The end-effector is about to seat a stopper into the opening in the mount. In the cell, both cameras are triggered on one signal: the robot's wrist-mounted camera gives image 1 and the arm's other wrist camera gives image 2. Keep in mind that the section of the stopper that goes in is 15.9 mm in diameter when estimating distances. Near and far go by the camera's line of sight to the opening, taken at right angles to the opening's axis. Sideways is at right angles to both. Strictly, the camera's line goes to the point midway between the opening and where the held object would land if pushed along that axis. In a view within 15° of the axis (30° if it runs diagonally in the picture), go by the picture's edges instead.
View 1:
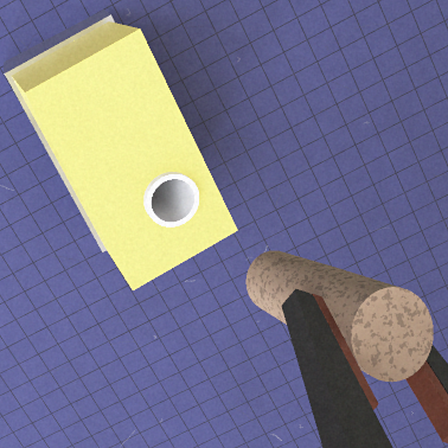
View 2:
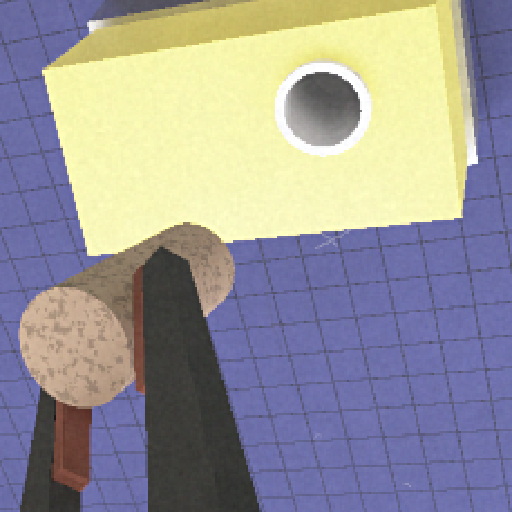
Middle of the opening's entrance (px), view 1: (172, 200)
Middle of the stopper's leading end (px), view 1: (273, 280)
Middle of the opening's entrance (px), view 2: (322, 110)
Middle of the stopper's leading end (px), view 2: (192, 266)
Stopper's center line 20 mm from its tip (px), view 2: (134, 306)
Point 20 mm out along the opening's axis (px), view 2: (307, 139)
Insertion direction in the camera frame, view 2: [0.29, -0.42, 0.86]
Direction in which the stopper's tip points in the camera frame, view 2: [0.47, -0.30, 0.83]
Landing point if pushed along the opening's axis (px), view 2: (278, 119)
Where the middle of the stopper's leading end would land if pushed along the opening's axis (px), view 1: (160, 179)
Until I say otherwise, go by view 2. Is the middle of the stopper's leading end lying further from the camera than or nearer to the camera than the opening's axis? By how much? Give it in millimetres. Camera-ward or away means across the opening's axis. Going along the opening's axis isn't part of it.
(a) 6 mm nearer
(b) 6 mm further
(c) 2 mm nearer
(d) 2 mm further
b
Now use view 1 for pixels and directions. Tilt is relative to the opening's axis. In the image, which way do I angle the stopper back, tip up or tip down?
Tip up
